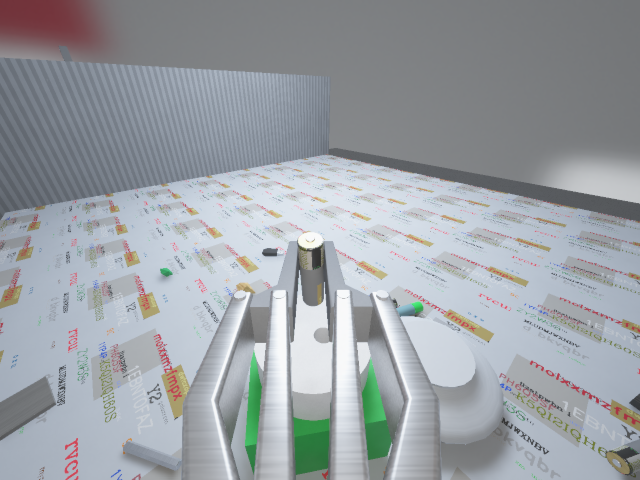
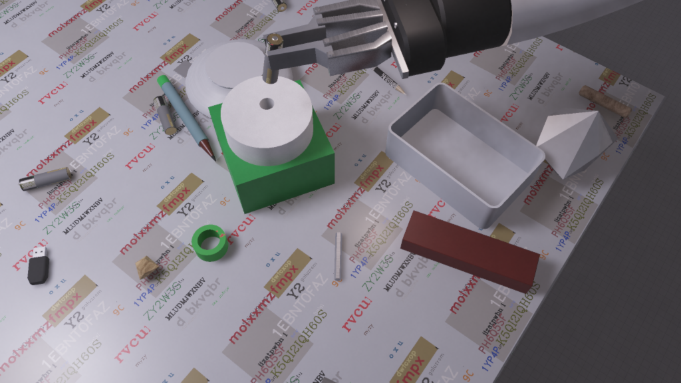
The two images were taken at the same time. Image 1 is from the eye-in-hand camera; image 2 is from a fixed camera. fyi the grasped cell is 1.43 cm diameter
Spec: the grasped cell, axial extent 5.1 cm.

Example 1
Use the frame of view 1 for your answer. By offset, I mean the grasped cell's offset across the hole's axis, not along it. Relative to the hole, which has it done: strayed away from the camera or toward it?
toward
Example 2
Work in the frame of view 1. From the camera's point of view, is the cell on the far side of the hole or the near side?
The near side
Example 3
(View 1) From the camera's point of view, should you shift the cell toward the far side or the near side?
The far side
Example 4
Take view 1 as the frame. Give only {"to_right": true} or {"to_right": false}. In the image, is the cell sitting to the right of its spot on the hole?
{"to_right": false}
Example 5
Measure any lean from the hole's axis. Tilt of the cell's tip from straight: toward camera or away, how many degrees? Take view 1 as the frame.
Away, 10°
